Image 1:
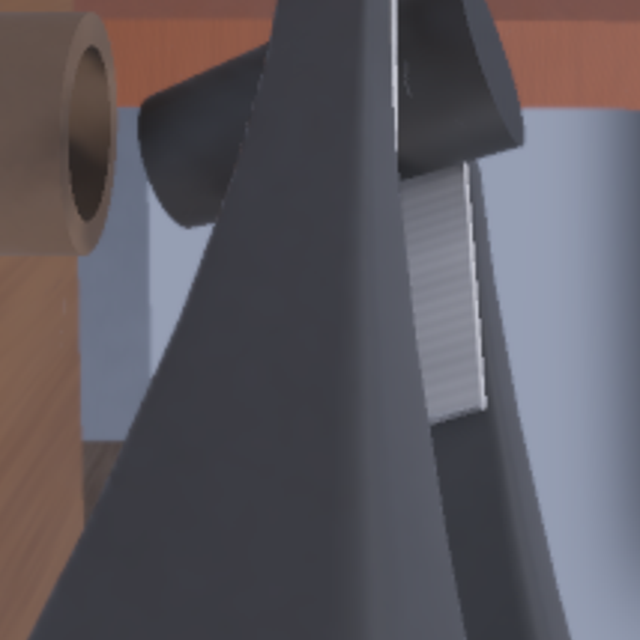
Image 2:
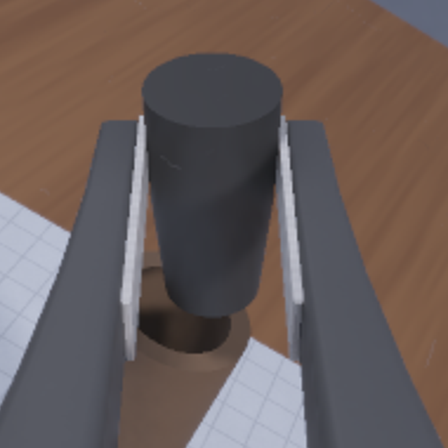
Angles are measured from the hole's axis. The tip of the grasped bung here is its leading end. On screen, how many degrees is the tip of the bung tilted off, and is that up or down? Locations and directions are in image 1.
17°, down
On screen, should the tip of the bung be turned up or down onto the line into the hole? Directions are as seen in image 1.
up
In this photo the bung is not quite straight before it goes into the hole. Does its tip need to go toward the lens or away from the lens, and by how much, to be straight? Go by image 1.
Toward the lens, 13°
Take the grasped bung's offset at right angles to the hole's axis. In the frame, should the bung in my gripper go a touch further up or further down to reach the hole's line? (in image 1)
up
